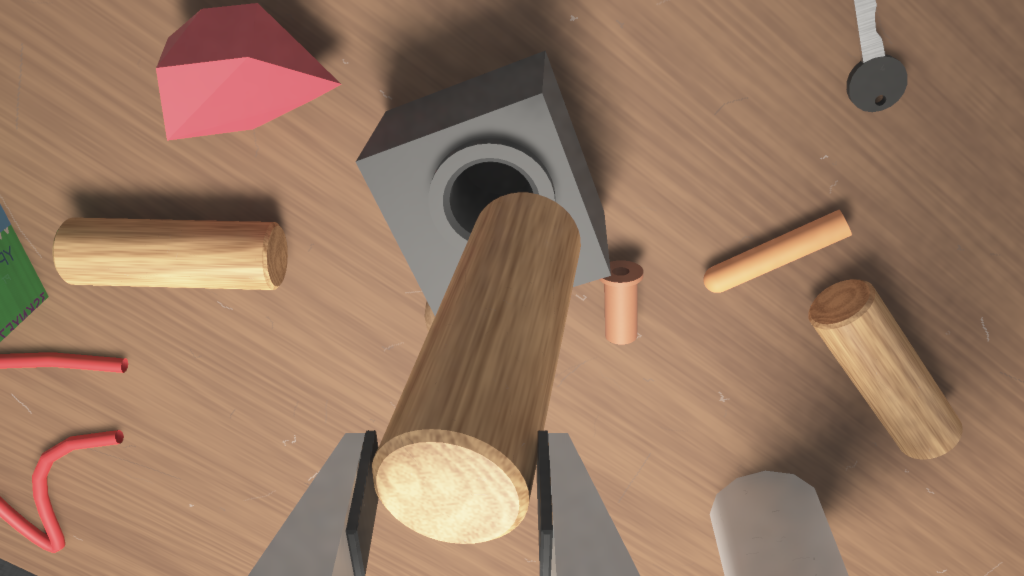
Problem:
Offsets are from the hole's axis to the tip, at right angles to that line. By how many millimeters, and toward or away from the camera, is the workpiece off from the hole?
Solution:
18 mm toward the camera.
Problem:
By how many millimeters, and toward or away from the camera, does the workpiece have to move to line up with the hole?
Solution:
18 mm away from the camera.
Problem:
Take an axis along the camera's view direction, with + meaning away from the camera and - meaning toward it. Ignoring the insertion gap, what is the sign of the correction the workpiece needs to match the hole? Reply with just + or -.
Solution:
+
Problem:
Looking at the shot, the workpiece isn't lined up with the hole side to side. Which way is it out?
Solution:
Right
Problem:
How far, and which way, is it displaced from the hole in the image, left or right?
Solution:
12 mm right
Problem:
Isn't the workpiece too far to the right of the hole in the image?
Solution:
Yes
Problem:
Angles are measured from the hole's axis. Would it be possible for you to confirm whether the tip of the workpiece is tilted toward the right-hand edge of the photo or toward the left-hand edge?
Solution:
It is tilted toward the right-hand edge.
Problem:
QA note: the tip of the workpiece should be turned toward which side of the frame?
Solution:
Left
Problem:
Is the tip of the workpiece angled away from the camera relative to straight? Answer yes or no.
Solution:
no
